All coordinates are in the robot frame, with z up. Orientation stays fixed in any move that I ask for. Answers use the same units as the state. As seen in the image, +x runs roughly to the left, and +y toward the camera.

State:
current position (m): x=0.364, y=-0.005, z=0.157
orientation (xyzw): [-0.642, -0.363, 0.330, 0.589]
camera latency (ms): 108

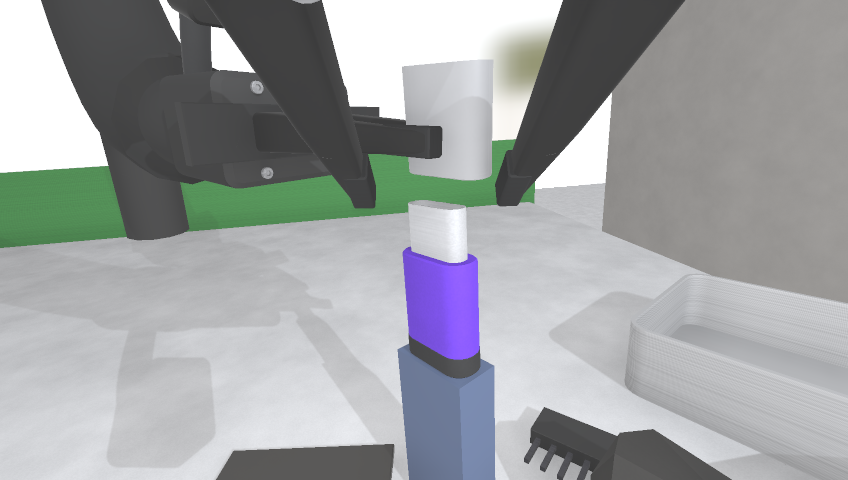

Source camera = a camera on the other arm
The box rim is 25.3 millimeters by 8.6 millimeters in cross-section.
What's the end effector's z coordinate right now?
0.157

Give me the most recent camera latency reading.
108 ms
